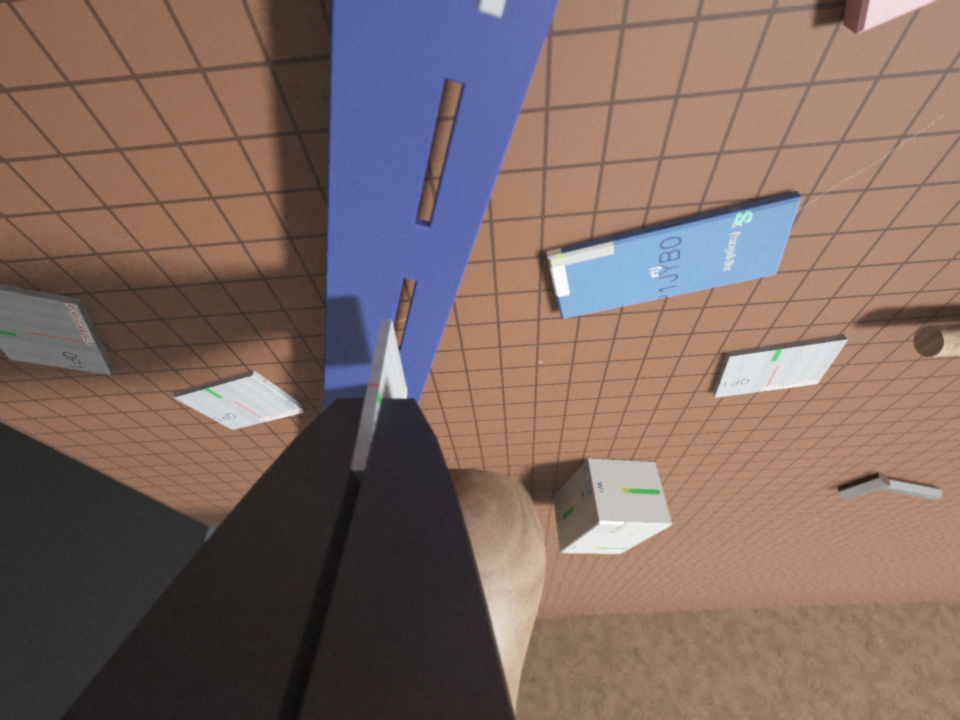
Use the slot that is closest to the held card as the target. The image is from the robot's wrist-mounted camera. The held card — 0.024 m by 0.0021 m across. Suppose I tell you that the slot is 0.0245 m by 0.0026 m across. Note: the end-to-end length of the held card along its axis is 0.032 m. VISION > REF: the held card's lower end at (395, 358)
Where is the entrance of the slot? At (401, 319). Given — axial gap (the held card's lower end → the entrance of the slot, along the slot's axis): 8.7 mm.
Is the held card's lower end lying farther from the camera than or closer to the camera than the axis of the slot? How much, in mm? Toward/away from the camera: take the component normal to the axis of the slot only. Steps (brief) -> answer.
Leading end at (395, 358), slot at (401, 319)
Gap along the axis ≈ 8.7 mm
Pushed straight in, it lands at (398, 327)
Its miss has a component of 8.6 px farther from the camera
Scale that way ≈ 2.88 px/mm
Offset = 8.6 / 2.88 = 3.0 mm
=> farther, 3.0 mm

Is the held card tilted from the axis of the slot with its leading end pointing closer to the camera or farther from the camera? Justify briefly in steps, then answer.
Leading end at (395, 358)
10 mm back along its center line: (389, 396)
If it were straight, that would be at (391, 397)
The difference has a component of 1.5 px closer to the camera
At about 2.56 px/mm, that's 1.5 / 2.56 = 0.6 mm
Its tail end leans asin(0.6 / 10) = 3° that way, so its leading end points farther from the camera
=> farther

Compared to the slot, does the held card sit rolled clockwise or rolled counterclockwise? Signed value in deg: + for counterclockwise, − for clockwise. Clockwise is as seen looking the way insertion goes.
16
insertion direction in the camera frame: [-0.03, -0.81, 0.59]
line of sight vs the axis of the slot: 49°
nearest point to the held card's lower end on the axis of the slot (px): (397, 350)
